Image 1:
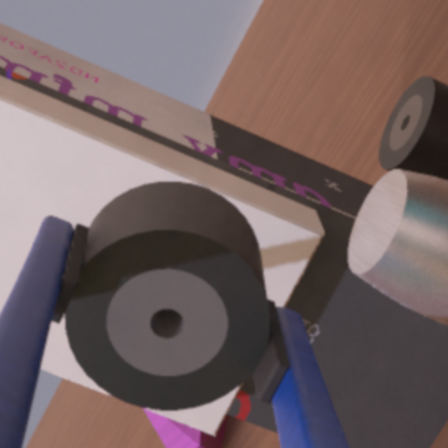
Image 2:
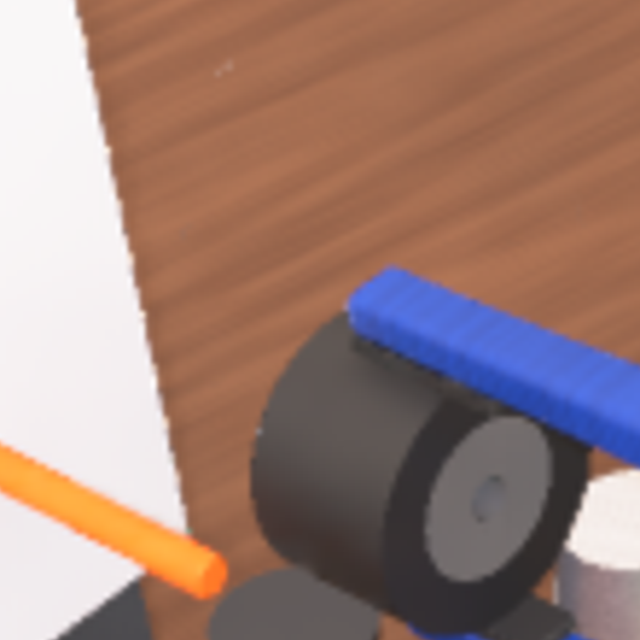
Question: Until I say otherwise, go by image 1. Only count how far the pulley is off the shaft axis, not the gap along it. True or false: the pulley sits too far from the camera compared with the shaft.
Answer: False

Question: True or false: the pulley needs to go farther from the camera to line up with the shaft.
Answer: True

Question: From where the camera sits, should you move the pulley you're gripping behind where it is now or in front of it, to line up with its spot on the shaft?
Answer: Behind

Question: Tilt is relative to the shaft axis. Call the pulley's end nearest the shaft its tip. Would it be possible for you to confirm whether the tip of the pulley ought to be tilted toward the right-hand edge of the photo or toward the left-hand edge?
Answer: It ought to be tilted toward the left-hand edge.

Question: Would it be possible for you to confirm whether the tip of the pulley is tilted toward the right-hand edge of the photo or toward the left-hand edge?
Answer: It is tilted toward the right-hand edge.

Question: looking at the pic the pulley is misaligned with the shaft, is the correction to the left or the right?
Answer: to the left

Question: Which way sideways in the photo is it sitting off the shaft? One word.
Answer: right

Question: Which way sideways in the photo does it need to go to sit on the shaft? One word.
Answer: left
